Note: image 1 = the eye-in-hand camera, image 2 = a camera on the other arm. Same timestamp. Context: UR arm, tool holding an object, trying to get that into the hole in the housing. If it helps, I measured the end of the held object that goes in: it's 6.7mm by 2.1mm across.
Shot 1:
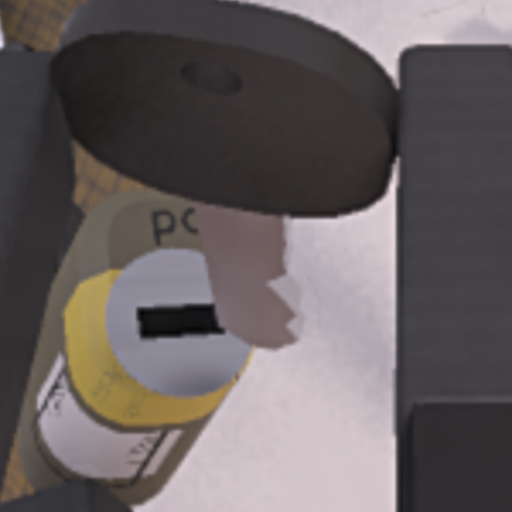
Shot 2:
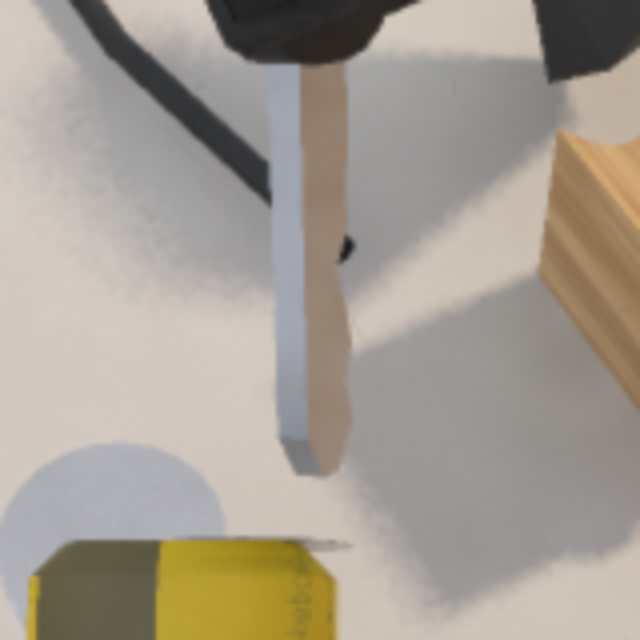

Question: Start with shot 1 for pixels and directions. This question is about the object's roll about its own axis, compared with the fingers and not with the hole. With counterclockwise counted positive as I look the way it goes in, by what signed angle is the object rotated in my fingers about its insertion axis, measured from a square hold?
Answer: -12°
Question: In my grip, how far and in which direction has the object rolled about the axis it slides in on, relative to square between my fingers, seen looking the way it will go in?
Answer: 12° clockwise
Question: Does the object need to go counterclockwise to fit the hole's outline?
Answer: Yes
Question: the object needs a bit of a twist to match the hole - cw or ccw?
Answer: ccw
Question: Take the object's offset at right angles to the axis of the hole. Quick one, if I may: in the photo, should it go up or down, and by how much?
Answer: Up, 2.5 mm
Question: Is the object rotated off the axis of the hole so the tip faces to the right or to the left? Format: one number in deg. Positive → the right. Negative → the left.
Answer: 21
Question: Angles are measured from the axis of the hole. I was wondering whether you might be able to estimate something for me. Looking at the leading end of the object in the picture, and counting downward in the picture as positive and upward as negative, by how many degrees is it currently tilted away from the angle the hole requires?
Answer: -4°
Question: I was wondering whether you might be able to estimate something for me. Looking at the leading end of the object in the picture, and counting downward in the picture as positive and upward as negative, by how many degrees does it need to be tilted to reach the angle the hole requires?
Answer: +4°
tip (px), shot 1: (265, 335)
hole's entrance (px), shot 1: (181, 321)
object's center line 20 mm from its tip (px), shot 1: (247, 225)
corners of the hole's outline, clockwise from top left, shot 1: (135, 307), (221, 302), (226, 334), (139, 340)
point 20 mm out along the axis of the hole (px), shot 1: (252, 203)
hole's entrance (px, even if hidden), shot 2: (249, 546)
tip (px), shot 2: (317, 472)
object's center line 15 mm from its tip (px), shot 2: (312, 237)
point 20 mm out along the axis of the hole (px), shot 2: (253, 222)
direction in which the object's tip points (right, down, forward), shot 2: [0.01, 0.98, 0.19]
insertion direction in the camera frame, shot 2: [0.00, 0.98, -0.18]
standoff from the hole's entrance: 0.0050 m
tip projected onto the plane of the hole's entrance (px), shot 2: (317, 552)
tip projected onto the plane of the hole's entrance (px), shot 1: (247, 362)
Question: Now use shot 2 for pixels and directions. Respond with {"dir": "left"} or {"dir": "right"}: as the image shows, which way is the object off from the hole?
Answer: {"dir": "right"}
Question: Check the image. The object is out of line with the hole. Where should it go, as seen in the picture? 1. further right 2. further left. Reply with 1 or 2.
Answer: 2
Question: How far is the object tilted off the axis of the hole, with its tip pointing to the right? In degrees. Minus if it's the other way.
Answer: 2
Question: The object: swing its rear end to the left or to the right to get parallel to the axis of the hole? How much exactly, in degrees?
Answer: 2° right
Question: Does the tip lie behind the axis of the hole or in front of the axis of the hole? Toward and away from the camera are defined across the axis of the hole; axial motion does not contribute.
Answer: behind
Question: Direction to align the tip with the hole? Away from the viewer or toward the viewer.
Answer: toward
